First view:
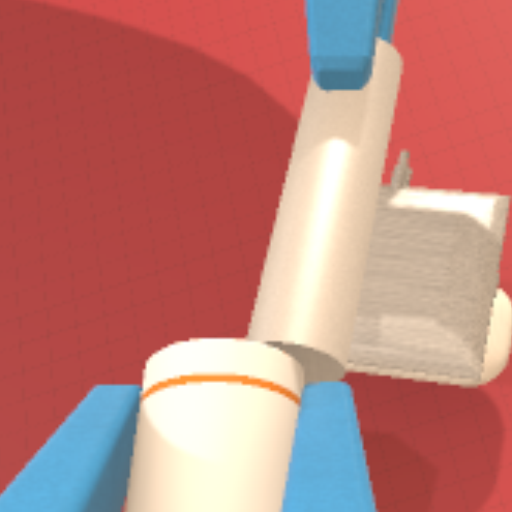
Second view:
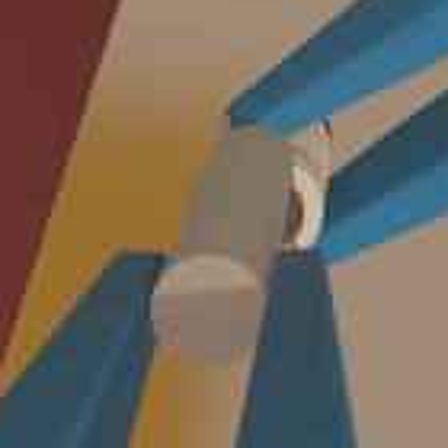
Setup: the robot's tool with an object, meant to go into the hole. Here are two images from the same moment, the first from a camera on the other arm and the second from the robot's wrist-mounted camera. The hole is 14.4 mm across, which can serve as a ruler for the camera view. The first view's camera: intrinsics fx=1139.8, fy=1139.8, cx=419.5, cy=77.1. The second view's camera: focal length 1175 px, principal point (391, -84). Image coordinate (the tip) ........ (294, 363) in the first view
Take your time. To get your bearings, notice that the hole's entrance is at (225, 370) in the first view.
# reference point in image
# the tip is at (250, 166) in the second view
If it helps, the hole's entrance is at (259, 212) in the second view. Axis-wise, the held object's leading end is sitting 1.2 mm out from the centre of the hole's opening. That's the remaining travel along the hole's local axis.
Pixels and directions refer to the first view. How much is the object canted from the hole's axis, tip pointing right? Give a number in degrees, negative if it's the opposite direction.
-9
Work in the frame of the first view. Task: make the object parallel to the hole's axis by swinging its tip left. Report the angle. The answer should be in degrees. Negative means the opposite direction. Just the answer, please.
-9
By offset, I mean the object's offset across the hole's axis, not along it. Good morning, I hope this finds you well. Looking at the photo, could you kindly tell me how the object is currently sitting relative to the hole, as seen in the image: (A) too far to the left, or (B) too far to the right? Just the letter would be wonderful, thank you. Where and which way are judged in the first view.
B
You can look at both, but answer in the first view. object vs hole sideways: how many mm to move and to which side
8.6 mm, left
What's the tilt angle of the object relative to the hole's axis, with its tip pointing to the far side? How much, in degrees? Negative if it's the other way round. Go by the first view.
3
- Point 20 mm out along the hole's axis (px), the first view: (238, 233)
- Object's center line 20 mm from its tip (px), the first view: (323, 227)
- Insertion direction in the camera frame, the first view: [0.01, 0.79, -0.61]
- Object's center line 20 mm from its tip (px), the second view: (237, 214)
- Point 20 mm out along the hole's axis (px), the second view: (243, 284)
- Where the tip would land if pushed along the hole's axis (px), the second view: (251, 163)
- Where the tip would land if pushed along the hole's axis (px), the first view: (293, 372)
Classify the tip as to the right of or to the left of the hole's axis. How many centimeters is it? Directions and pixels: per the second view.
0.29 cm left
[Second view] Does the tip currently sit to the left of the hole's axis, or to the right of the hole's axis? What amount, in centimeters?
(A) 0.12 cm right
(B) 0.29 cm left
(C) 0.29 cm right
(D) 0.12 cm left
B
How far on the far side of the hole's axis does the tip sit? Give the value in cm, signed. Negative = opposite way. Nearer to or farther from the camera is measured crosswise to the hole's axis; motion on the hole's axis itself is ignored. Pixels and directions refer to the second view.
-0.81
